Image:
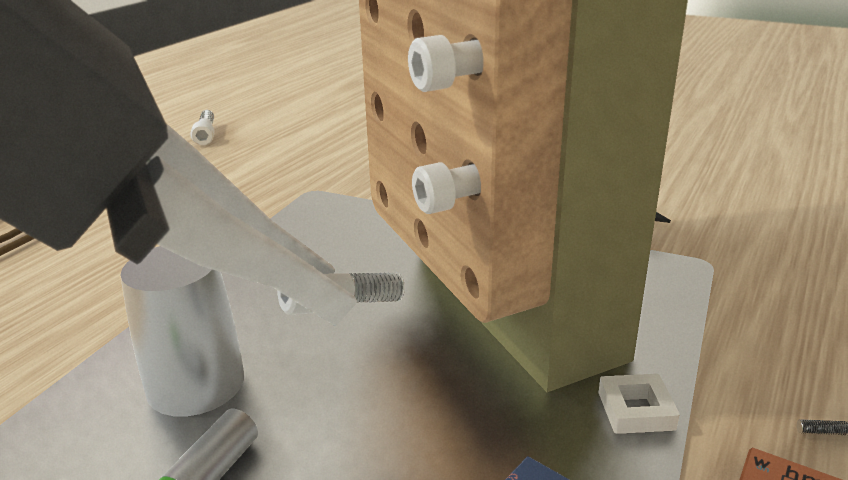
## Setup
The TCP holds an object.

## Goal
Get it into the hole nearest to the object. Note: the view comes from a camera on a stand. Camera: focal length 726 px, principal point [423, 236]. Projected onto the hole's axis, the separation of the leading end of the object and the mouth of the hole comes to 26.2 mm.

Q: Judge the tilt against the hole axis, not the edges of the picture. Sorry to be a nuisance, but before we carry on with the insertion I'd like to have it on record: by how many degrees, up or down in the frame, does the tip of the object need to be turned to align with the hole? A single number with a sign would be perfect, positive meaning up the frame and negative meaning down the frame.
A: +12°

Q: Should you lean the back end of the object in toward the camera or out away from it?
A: away

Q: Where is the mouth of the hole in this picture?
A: [469, 283]

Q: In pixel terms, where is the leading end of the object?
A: [398, 287]

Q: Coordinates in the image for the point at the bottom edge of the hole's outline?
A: [474, 299]

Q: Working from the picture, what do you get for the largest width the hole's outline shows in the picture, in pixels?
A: 32 px

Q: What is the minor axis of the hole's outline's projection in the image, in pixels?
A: 13 px

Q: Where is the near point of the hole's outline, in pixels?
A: [476, 282]

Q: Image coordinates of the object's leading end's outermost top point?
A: [396, 273]

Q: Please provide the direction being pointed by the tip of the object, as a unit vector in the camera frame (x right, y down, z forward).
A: [0.85, 0.02, 0.53]

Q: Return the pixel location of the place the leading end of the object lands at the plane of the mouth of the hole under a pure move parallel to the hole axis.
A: [465, 268]

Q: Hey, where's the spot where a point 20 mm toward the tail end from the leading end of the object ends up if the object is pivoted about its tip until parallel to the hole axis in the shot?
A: [343, 302]
